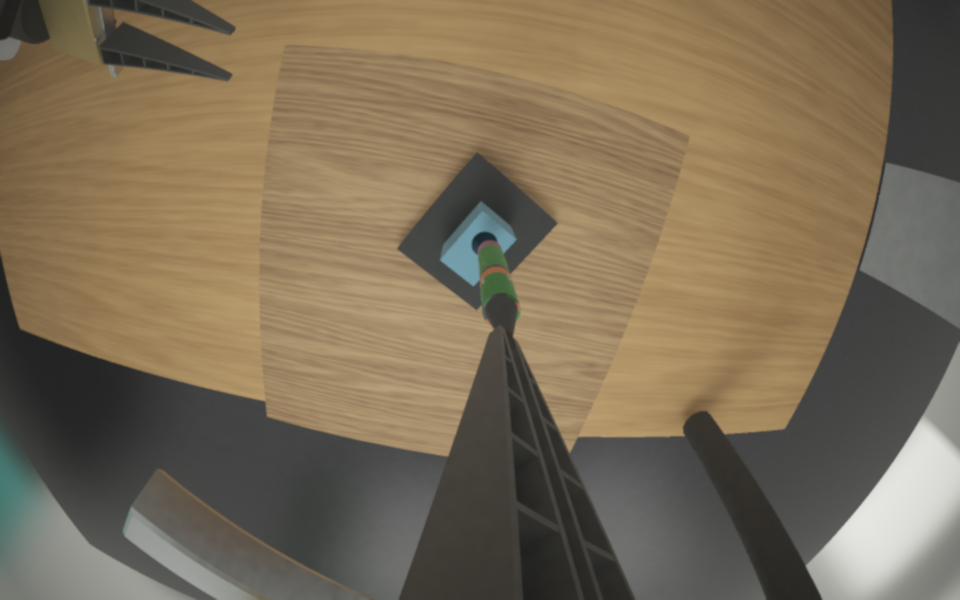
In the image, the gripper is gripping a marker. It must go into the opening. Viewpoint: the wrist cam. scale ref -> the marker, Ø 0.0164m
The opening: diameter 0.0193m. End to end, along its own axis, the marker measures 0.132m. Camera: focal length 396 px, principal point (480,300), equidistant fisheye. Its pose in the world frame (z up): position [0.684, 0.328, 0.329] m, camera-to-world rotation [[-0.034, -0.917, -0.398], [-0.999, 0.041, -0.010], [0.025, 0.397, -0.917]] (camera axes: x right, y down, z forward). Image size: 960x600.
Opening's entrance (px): (484,244)
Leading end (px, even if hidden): (489,252)
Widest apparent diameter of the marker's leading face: 22 px
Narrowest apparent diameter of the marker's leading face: 21 px
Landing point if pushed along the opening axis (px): (488,242)
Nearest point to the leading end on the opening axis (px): (486,253)
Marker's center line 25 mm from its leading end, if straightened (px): (492,263)
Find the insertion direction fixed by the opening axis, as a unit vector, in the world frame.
[0.00, 0.00, -1.00]
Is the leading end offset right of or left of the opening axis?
Right
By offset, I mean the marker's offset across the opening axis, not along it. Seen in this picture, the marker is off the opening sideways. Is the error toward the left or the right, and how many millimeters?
Toward the right, 2.7 mm
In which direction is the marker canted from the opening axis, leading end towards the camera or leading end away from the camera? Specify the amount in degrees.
2 deg away
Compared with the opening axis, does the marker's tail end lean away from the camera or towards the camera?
Towards
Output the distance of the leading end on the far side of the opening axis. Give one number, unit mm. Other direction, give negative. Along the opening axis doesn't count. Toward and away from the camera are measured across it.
-0.9
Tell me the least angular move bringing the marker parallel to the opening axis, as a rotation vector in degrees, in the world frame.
[0, -2, 0]
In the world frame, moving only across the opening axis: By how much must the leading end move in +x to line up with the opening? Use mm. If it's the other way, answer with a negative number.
-1.2
